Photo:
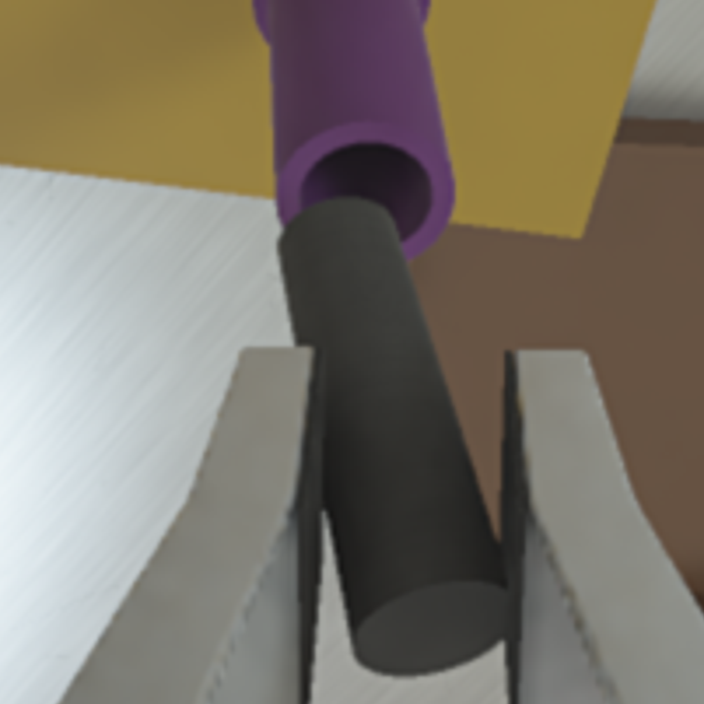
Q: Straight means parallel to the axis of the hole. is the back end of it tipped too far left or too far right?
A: right
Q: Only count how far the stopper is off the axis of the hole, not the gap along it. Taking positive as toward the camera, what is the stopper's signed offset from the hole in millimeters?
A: +1.1 mm
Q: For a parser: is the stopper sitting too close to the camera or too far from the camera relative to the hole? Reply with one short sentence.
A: It is too close to the camera.
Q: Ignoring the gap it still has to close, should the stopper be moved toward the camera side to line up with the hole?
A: No
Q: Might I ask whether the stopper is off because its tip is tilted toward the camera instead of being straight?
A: Yes
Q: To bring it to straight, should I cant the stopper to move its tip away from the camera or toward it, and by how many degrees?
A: Tip away from the camera, 12°
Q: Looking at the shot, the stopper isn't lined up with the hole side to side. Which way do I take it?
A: Right
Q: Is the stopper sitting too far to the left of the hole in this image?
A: Yes
